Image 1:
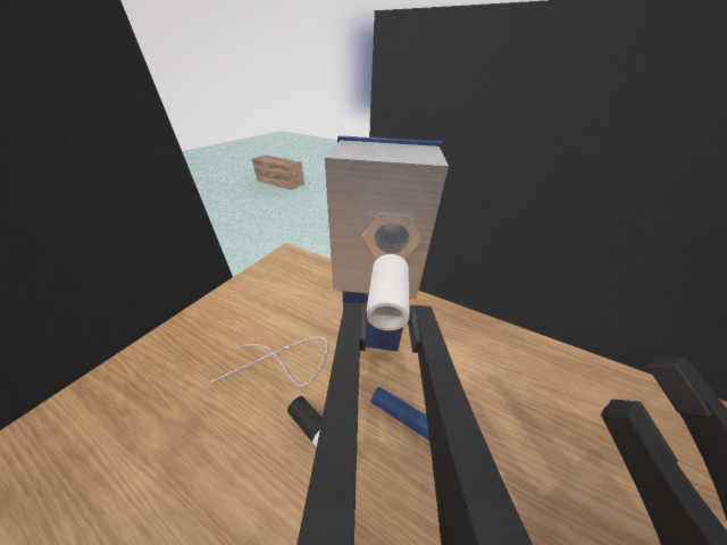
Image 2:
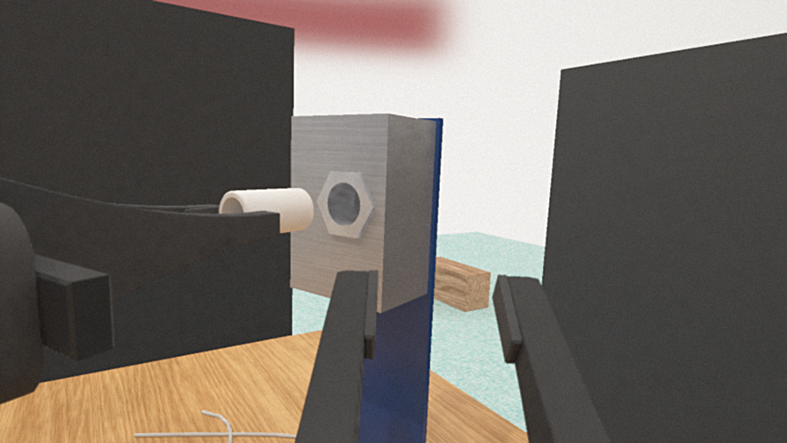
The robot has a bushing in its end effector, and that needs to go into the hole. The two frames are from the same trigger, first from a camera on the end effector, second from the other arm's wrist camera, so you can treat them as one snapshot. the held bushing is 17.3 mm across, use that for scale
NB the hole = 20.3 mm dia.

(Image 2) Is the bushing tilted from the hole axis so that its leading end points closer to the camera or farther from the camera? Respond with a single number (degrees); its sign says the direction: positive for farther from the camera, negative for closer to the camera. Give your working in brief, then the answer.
If it were straight, the bushing would be seen about 47° from end-on
It's seen about 47° from end-on
Its back end leans 47 - 47 = 0°
Final answer: 0
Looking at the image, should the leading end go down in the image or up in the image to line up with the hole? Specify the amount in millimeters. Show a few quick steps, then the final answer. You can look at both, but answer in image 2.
Leading end at x=298, y=209, hole at x=343, y=204
Gap along the axis ≈ 28.3 mm
Pushed straight in, it lands at x=344, y=205
Its miss has a component of 0.8 px down in the image
Scale that way ≈ 2.16 px/mm
Offset = 0.8 / 2.16 = 0.4 mm
Final answer: Up, 0.4 mm
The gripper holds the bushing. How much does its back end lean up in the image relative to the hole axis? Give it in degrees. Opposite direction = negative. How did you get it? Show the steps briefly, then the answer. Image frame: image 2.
Leading end at x=298, y=209
10 mm back along its center line: x=279, y=211
If it were straight, that would be at x=279, y=211
The difference has a component of 0.0 px down in the image
At about 2.53 px/mm, that's 0.0 / 2.53 = 0.0 mm
Its back end leans asin(0.0 / 10) = 0° that way
Final answer: 0
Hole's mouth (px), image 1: x=391, y=238
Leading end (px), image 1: x=390, y=269
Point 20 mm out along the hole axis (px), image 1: x=390, y=258
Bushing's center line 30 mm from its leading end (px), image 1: x=387, y=314
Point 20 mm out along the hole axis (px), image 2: x=312, y=207
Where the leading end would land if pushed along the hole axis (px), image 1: x=392, y=239
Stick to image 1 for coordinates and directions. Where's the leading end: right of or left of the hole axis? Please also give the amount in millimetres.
Right, 0.4 mm
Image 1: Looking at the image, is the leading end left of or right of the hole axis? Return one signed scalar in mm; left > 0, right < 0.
-0.4
